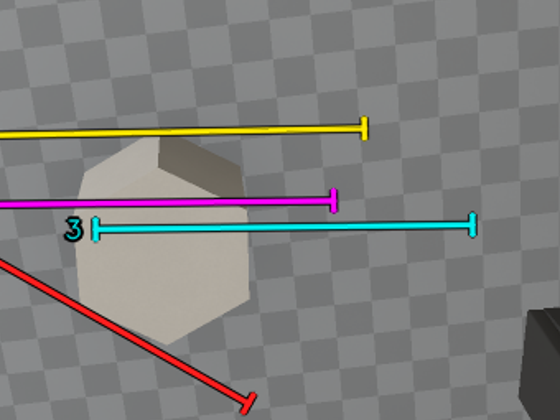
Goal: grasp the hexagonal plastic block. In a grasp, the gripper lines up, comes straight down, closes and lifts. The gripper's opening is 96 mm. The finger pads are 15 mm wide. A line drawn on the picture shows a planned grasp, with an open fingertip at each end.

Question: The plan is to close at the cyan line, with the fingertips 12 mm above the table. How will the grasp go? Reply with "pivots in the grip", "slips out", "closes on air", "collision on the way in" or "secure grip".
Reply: collision on the way in
